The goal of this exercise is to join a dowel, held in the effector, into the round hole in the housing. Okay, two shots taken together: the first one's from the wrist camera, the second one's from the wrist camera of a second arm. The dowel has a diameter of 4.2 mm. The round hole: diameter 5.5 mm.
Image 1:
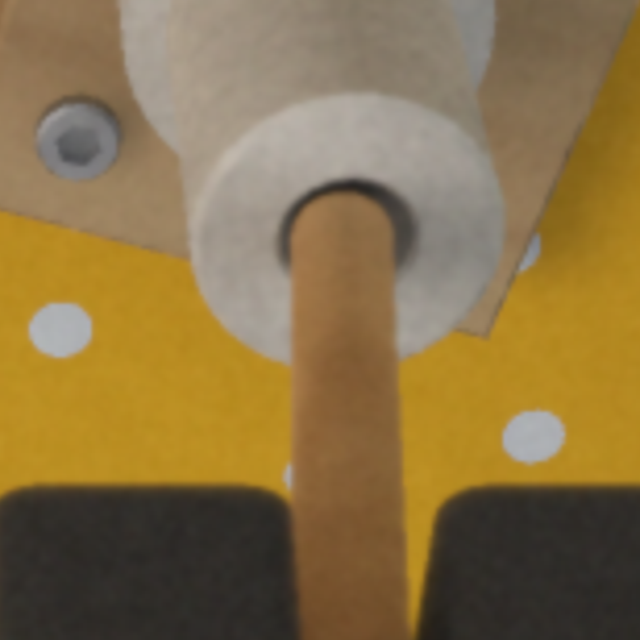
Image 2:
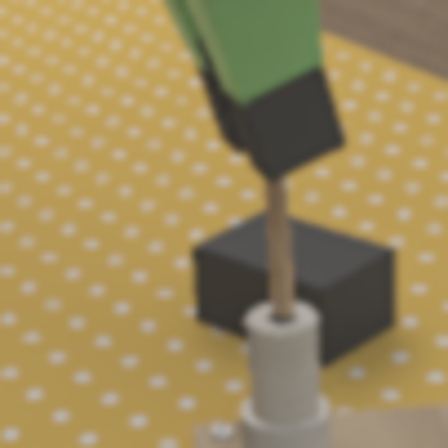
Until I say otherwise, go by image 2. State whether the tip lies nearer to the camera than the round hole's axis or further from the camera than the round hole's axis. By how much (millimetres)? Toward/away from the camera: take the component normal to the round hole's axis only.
Further, 0.5 mm
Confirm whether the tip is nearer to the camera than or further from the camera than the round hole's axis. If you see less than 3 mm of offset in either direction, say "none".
none
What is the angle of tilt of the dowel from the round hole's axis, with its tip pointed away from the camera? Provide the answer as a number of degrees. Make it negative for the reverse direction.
-4
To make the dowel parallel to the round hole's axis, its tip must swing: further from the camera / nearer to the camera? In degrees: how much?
Further, 4 deg
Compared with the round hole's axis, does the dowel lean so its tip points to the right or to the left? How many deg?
Right, 1 deg
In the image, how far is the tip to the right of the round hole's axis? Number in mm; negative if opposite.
0.4
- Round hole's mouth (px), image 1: (348, 241)
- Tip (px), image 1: (341, 233)
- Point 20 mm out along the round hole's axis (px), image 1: (397, 501)
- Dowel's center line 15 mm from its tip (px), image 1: (346, 421)
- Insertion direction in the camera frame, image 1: [0.00, -0.61, 0.79]
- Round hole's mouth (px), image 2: (281, 316)
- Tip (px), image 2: (283, 314)
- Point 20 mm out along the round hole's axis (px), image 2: (278, 218)
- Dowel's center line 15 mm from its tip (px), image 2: (278, 238)
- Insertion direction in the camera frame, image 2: [0.06, 0.86, 0.51]
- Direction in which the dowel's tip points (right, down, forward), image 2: [0.08, 0.89, 0.45]
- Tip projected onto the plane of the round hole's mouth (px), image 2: (283, 315)
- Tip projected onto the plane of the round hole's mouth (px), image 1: (341, 230)
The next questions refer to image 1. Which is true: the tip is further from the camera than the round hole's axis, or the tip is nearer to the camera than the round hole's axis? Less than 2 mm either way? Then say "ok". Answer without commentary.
ok
